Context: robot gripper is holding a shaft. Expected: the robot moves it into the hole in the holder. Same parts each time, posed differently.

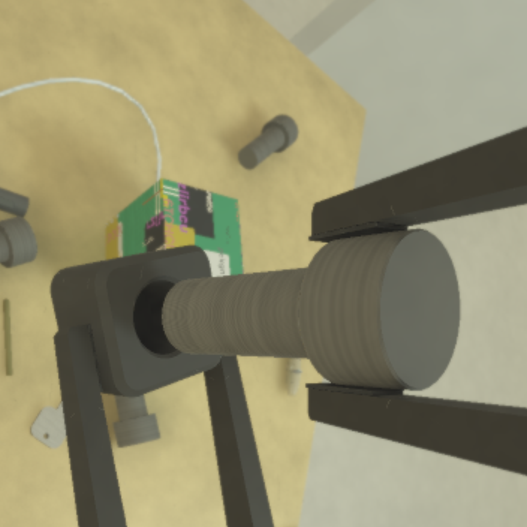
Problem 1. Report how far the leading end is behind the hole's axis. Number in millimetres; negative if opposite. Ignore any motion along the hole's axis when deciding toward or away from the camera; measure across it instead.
0
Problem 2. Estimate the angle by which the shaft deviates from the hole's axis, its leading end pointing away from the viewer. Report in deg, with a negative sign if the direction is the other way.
0
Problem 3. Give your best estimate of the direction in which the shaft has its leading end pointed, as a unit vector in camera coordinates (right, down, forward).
[-0.63, -0.03, 0.77]
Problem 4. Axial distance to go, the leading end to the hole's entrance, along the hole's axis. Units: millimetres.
12 mm

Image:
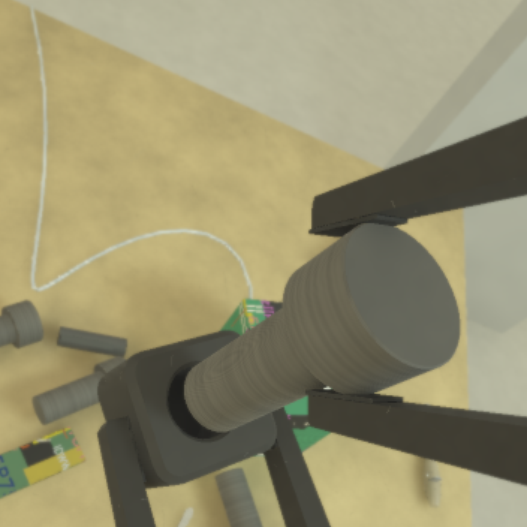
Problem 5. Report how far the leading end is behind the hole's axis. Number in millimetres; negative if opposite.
0
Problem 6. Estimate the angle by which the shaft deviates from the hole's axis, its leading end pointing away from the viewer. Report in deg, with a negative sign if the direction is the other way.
-6
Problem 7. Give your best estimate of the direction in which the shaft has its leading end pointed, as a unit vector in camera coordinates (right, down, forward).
[-0.47, 0.35, 0.81]
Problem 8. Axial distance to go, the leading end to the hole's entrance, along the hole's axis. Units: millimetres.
8 mm
